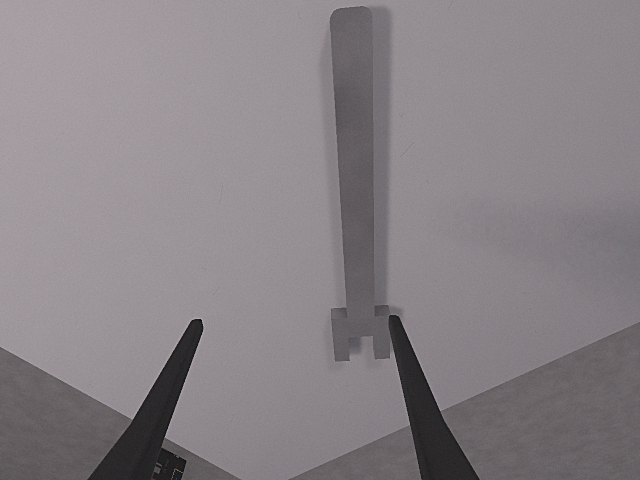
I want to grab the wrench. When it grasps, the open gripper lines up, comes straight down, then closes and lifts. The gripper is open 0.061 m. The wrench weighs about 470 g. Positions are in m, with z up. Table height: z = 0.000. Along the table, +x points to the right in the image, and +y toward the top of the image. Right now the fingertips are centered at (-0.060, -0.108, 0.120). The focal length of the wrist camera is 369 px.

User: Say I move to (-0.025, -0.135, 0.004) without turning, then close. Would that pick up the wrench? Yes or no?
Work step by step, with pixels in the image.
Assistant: Open fingertips: (313, 224) and (409, 222)
Their height above the table: 0.004 m
Way in: clear.
The fingers overlap it by 0.008 m from their tips.
Width at the pads: 0.019 m
Once gripped, the pads press on it head-on.
Weight: about 470 g
Center of mass: (357, 240), 0.011 m horizontally from the middle of where it's gripped
The pads can hold that.
Answer: Yes
